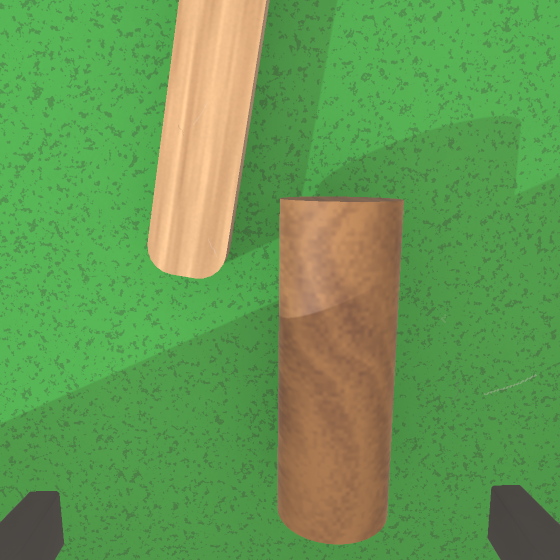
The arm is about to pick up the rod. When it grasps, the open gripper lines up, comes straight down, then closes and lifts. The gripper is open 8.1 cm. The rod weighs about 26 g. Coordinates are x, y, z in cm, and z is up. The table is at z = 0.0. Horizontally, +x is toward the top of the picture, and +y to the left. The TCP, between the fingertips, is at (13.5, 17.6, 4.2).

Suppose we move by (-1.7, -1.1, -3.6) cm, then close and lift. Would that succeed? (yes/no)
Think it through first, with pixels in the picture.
Open fingertips: (163, 489) and (471, 485)
Their height above the table: 0.6 cm
Way in: clear.
The fingers overlap it by 2.1 cm from their tips.
Width at the pads: 2.7 cm
Once gripped, the pads press on it head-on.
Weight: about 26 g
Center of mass: (336, 362), 3.7 cm horizontally from the middle of where it's gripped
The pads can hold that.
Answer: yes
